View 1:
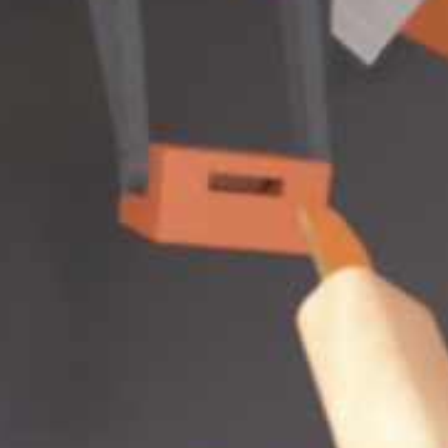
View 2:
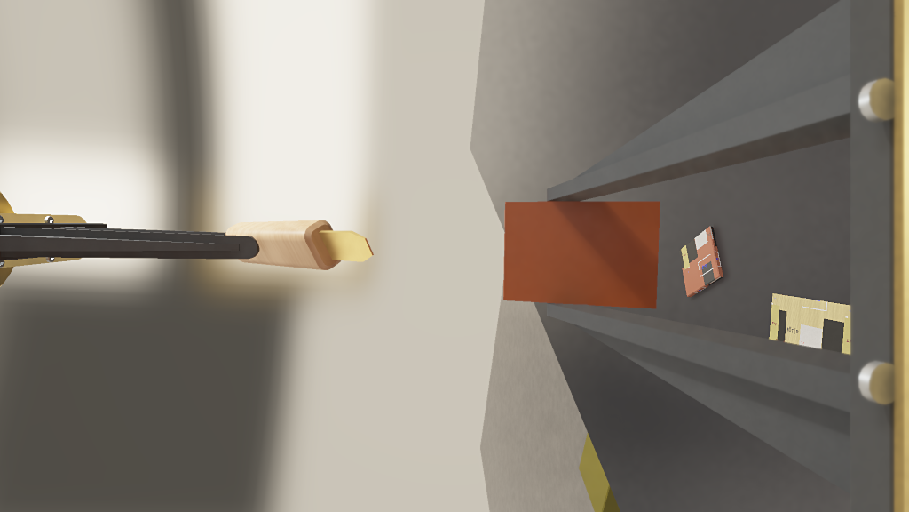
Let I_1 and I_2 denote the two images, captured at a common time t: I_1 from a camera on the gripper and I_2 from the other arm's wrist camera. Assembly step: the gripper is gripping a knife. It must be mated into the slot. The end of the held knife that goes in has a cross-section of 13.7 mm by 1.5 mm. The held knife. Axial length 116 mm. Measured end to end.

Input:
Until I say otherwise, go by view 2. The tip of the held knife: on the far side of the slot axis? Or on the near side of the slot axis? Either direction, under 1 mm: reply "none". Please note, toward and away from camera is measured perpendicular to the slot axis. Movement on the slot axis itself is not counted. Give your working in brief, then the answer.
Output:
View 2: leading end at (369, 246), slot at (507, 250)
View 1: leading end at (322, 206), slot at (246, 184)
Let g be the gap along the axis, d the offset away from view 2's camera, and s the offset downward in view 2
s ≈ 0.0 mm
In view 2 it looks 53.5 mm out along the axis: 0.98 g - 0.19 d = 53.5
In view 1 it looks 0.2 mm across the axis (down is positive): 0.98 d - 0.2 s = 0.2
Solving: g = 54.6 mm, d = 0.2 mm
=> none
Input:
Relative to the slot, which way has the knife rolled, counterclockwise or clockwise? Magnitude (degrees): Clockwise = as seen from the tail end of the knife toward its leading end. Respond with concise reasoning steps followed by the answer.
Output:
Across its leading end, its midline runs from (365, 238) to (373, 255)
Matched to the slot, that would run from (369, 237) to (369, 256)
So it's rolled about 28° clockwise
=> clockwise, 28°
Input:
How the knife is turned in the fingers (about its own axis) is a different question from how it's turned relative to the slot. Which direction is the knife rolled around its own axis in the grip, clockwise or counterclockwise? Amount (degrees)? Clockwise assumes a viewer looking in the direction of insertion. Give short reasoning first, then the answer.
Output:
Across its leading end, its midline runs from (365, 238) to (373, 255)
Square in the fingers, that would run from (369, 237) to (369, 256)
So it's rolled about 27° clockwise
=> clockwise, 27°
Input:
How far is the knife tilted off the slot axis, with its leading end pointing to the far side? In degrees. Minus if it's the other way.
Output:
-27
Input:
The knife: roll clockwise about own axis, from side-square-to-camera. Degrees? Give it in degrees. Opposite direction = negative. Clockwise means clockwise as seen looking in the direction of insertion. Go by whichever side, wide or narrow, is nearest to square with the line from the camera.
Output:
+31
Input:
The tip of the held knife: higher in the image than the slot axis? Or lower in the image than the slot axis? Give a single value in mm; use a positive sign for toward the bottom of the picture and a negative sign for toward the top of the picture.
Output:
0.0
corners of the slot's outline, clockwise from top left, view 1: (209, 172), (284, 179), (282, 197), (207, 190)
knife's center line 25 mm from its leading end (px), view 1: (355, 293)
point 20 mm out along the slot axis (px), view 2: (453, 249)
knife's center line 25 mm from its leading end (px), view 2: (334, 245)
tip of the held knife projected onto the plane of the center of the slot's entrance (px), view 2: (507, 250)
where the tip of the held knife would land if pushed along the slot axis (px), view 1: (246, 186)
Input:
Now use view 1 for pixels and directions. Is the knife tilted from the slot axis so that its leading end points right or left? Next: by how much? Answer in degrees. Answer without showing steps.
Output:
right, 2°
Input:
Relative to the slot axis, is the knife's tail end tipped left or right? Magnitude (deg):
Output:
left, 2°
